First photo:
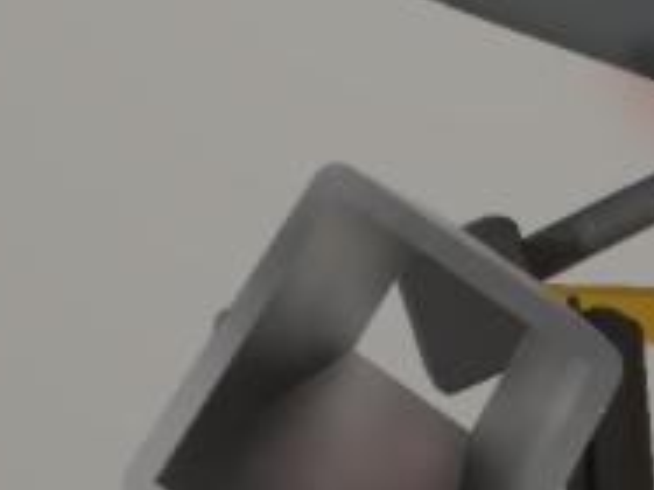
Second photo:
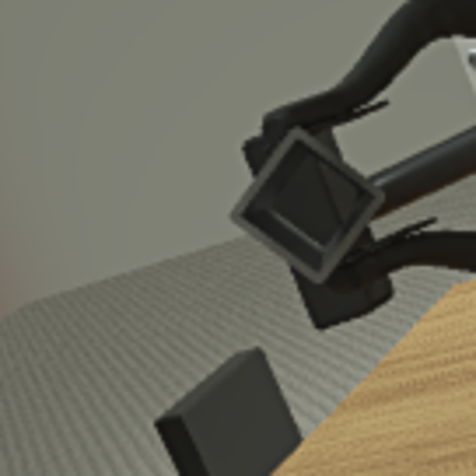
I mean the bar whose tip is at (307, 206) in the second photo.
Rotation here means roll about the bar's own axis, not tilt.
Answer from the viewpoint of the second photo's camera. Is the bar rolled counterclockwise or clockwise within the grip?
counterclockwise
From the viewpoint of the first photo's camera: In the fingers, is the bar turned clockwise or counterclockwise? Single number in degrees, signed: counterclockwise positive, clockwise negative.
-31
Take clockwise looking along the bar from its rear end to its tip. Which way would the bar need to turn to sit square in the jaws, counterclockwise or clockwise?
counterclockwise
